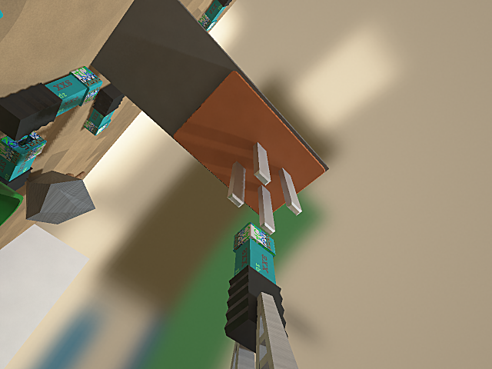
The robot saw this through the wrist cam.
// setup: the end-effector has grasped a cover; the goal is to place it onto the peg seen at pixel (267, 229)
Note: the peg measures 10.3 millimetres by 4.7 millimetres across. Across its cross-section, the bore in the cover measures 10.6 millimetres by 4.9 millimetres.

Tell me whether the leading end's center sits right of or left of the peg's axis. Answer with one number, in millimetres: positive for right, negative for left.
-9.2
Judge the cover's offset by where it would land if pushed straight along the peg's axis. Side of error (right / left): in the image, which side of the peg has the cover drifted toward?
Left
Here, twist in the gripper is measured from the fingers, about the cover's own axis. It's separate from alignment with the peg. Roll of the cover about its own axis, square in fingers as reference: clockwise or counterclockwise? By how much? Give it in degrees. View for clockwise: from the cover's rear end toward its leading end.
Clockwise, 16.5°
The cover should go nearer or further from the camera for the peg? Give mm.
Further, 2.7 mm.
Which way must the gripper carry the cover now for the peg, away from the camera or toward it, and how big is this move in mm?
Away from the camera, 2.7 mm.
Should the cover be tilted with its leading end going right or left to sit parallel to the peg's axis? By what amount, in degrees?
Right, 0.4°
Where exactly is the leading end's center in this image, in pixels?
(253, 238)
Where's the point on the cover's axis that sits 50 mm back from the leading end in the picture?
(255, 306)
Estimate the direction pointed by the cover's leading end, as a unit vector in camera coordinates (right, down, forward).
[0.01, -0.42, 0.91]
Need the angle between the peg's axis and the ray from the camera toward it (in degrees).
36.7°
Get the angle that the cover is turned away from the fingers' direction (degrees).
0.0°
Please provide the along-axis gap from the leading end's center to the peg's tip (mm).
11.6 mm
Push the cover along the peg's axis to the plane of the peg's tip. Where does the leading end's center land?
(253, 227)
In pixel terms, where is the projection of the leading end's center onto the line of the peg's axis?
(268, 240)
